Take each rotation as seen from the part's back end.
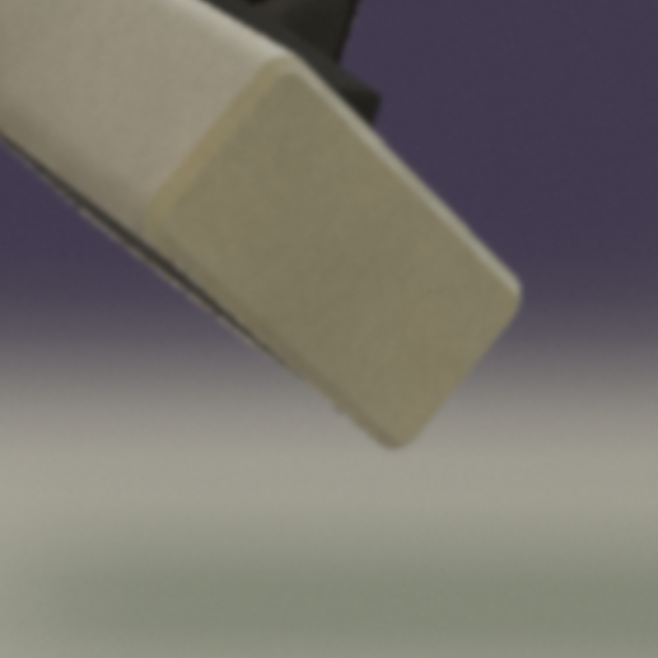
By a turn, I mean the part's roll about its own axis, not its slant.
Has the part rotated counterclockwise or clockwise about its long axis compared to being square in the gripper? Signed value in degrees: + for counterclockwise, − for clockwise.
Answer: +30
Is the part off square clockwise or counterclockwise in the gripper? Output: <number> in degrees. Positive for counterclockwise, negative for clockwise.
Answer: +30
